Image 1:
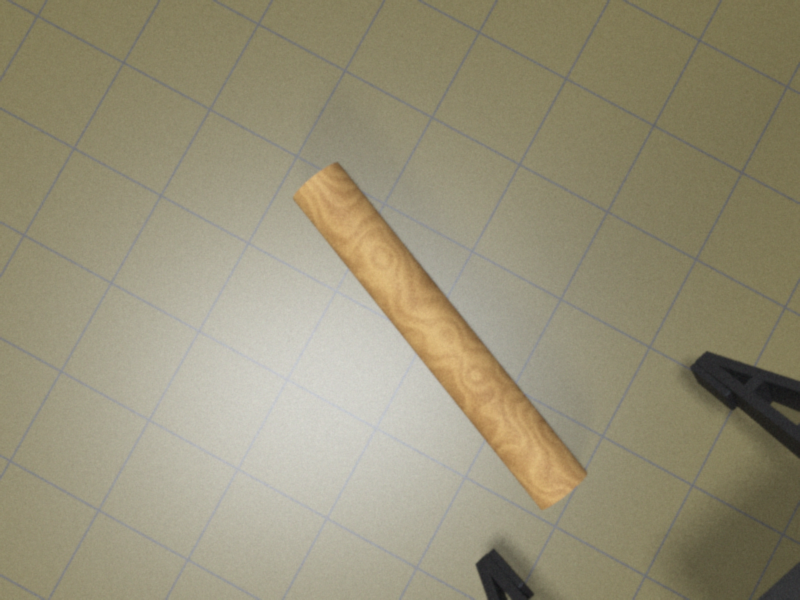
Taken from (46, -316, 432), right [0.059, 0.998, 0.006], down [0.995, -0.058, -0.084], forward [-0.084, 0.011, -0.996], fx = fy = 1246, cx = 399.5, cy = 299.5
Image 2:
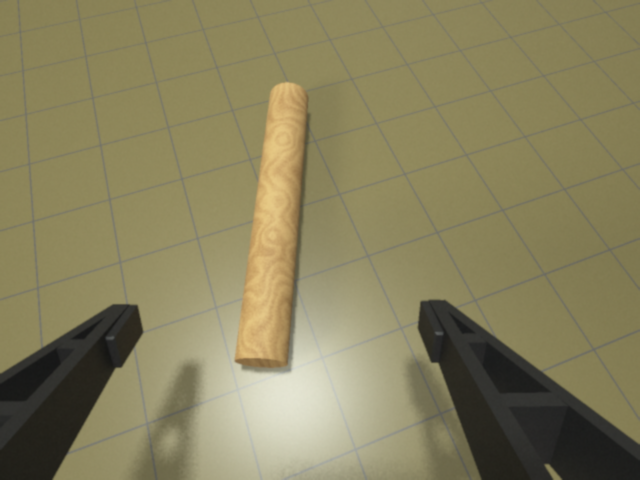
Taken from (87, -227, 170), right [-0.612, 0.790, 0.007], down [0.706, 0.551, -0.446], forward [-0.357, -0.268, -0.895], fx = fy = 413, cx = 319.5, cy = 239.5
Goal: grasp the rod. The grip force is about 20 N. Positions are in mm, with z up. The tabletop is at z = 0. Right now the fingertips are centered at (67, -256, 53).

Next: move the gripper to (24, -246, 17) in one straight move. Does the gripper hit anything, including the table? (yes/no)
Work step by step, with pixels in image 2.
Path of the gripper's tip: (280, 316) to (376, 272)
Height above the table: 53 mm to 17 mm
After 48 mm, a finger hits the rod at (259, 290).
Answer: yes

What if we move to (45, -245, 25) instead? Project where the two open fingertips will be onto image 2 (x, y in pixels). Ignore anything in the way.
(237, 310) and (459, 307)

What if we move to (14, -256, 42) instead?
(266, 211) and (489, 209)
